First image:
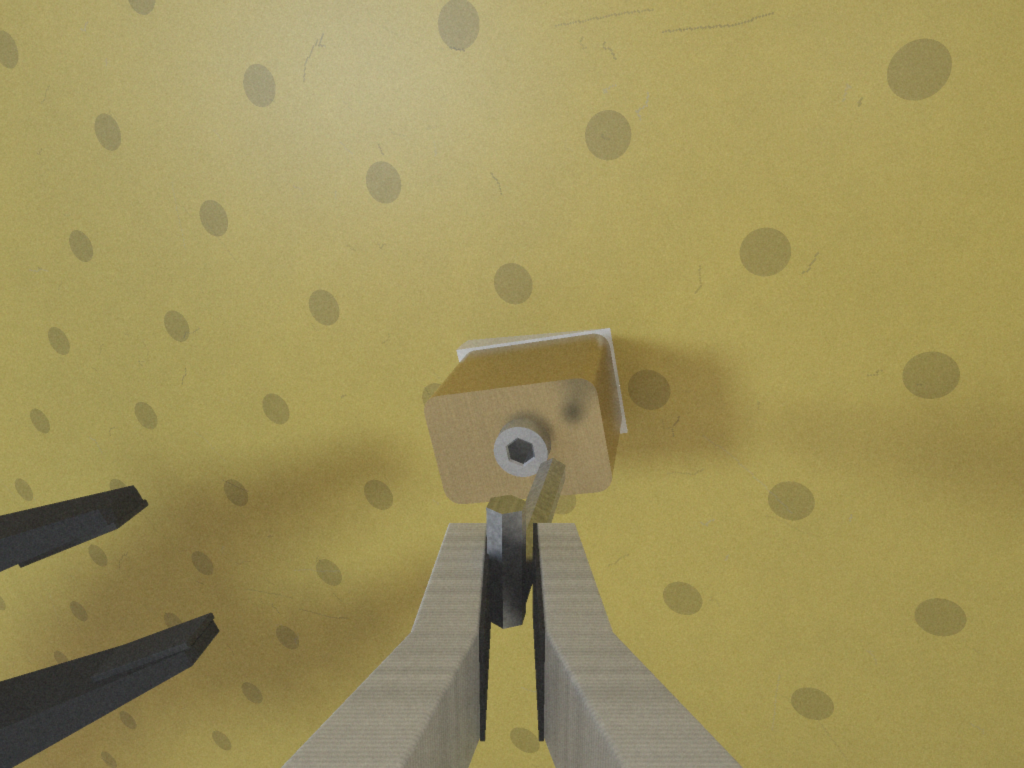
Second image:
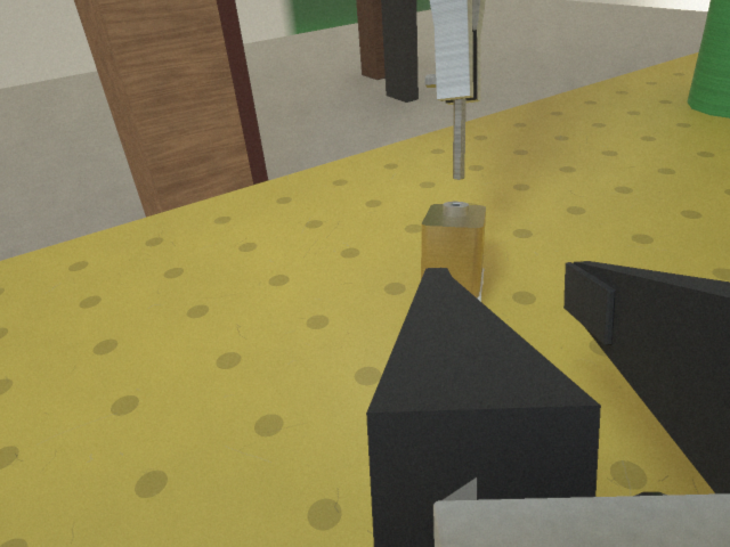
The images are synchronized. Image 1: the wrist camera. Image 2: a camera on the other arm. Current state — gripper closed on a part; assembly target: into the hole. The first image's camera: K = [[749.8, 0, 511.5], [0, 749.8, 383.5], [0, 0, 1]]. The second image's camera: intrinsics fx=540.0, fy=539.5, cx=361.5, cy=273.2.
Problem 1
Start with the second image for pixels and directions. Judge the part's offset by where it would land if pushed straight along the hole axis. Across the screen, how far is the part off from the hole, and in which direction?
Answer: 0.8 mm to the right

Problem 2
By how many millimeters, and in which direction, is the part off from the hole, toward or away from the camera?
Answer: 8.8 mm away from the camera
